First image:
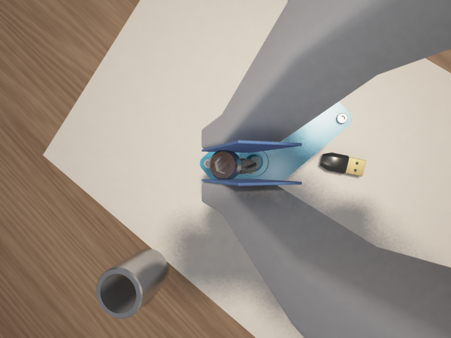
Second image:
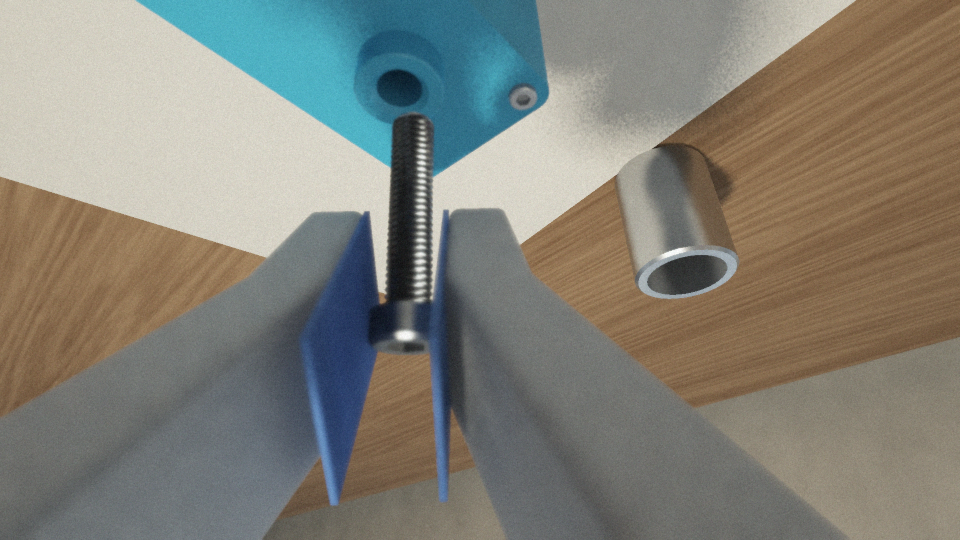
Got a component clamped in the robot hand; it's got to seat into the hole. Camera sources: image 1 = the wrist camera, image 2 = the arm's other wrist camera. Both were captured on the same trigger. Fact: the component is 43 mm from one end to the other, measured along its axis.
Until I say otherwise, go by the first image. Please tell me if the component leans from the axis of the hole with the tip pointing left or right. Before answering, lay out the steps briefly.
Tip at (250, 166)
30 mm back along its center line: (232, 165)
If it were straight, that would be at (244, 165)
The difference has a component of 11.5 px left
At about 2.23 px/mm, that's 11.5 / 2.23 = 5.2 mm
Its rear end leans asin(5.2 / 30) = 10° that way, so its tip points right
Answer: Right

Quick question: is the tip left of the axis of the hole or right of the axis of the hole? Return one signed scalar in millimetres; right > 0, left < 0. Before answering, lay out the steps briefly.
Tip at (250, 166), hole at (253, 161)
Gap along the axis ≈ 7.7 mm
Pushed straight in, it lands at (251, 166)
Its miss has a component of 1.6 px left
Scale that way ≈ 1.73 px/mm
Offset = 1.6 / 1.73 = 0.9 mm
Answer: -0.9

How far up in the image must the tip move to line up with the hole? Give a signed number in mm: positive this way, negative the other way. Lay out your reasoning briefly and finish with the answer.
Tip at (250, 166), hole at (253, 161)
Gap along the axis ≈ 7.7 mm
Pushed straight in, it lands at (251, 166)
Its miss has a component of 5.0 px down in the image
Scale that way ≈ 1.72 px/mm
Offset = 5.0 / 1.72 = 2.9 mm
Answer: 2.9
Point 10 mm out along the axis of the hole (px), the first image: (251, 161)
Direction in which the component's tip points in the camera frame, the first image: [0.36, 0.00, 0.93]
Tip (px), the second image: (413, 124)
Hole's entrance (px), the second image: (399, 93)
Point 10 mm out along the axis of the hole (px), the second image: (396, 129)
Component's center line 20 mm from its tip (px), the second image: (410, 218)
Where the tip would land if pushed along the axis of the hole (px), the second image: (414, 96)

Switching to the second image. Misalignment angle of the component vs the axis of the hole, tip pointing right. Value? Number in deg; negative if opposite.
-1

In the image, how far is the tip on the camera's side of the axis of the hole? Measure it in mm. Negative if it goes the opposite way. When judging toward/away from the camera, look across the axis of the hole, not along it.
-0.4

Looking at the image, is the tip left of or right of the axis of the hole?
Right
